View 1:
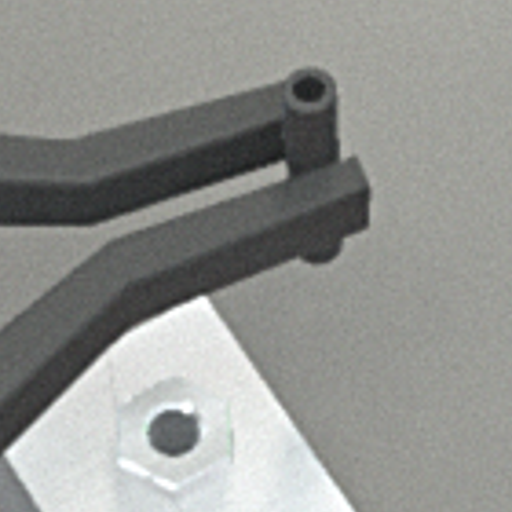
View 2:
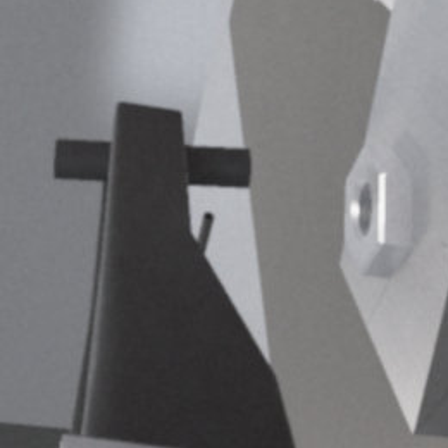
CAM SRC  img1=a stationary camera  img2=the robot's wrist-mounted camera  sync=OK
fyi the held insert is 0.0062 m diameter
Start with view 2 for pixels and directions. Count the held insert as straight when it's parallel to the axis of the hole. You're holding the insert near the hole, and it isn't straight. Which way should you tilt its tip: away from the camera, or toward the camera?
away
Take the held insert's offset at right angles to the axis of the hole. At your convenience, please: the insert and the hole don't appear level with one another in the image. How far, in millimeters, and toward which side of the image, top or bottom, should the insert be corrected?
Toward the bottom, 4 mm
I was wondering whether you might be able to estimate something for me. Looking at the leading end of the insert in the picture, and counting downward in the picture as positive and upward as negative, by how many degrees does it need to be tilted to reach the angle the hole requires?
+3°
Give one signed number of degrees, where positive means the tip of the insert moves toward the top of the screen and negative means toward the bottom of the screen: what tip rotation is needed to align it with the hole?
-3
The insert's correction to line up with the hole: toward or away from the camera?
Toward
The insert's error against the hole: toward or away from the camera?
Away
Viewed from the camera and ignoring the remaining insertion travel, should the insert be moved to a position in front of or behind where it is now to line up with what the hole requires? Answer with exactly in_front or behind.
in_front
